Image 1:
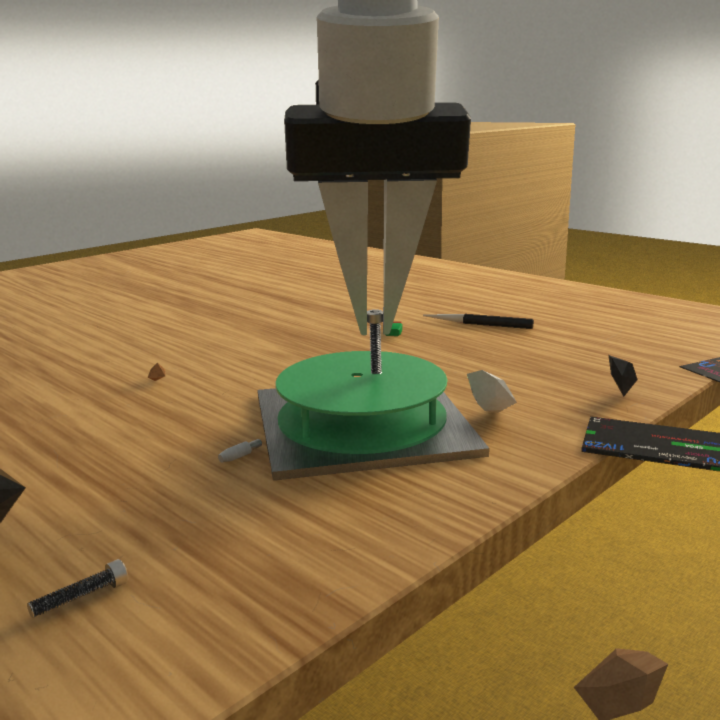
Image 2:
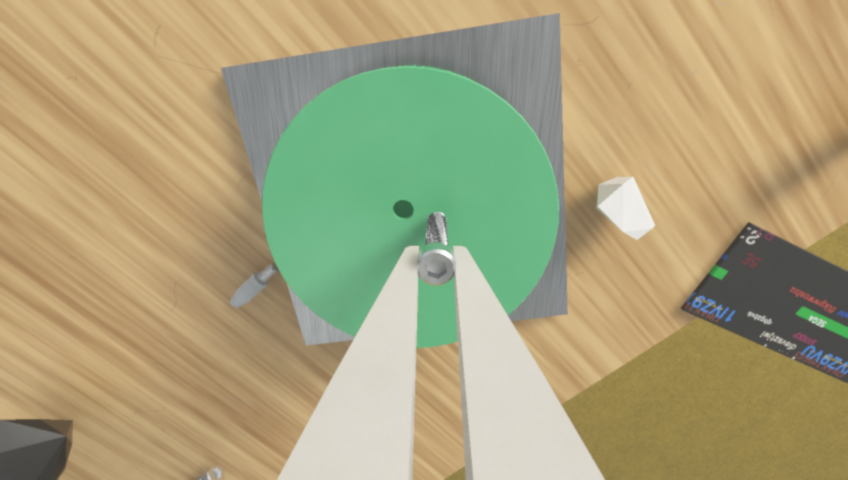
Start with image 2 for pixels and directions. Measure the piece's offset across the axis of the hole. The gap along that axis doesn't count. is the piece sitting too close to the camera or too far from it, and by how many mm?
too far from the camera, 2 mm
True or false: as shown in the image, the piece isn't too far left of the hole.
True
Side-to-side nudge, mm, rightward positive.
-14 mm
